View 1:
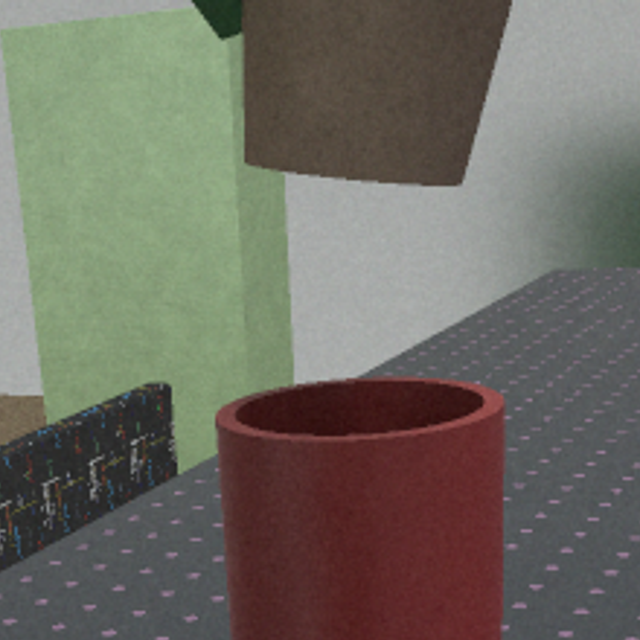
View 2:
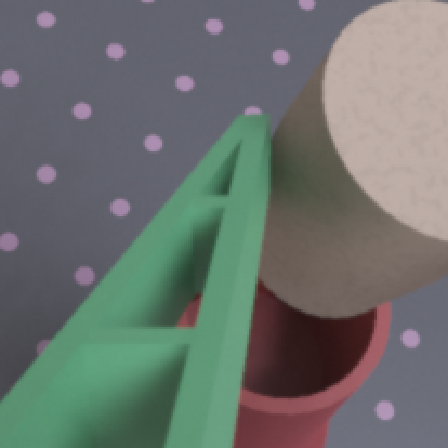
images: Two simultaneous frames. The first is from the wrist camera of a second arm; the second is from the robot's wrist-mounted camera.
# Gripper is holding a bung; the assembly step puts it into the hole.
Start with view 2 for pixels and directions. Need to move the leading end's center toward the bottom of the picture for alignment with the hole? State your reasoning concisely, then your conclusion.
Leading end at [324, 230], hole at [282, 302]
Gap along the axis ≈ 27.1 mm
Pushed straight in, it lands at [284, 294]
Its miss has a component of 7.5 px toward the top of the picture
Scale that way ≈ 6.03 px/mm
Offset = 7.5 / 6.03 = 1.2 mm
So: Yes

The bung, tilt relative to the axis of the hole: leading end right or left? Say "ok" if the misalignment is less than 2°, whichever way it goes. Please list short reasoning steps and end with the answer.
Leading end at [324, 230]
30 mm back along its center line: [420, 141]
If it were straight, that would be at [382, 136]
The difference has a component of 39.2 px right
At about 7.96 px/mm, that's 39.2 / 7.96 = 4.9 mm
Its back end leans asin(4.9 / 30) = 9° that way, so its leading end points left
So: Left

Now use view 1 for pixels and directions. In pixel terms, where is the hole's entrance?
[357, 406]

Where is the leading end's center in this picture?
[352, 172]

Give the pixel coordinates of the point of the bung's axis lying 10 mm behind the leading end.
[364, 79]

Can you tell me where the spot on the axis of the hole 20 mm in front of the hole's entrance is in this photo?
[352, 237]

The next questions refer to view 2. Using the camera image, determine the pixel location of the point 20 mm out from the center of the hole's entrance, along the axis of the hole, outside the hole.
[311, 256]

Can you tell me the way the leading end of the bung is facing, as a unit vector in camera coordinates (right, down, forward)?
[-0.41, 0.43, 0.80]

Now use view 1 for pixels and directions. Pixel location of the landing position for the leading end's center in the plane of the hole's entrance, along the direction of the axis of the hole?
[360, 403]

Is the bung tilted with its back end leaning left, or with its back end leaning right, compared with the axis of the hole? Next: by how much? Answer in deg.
9° right

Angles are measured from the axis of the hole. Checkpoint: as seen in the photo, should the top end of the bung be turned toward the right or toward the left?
left
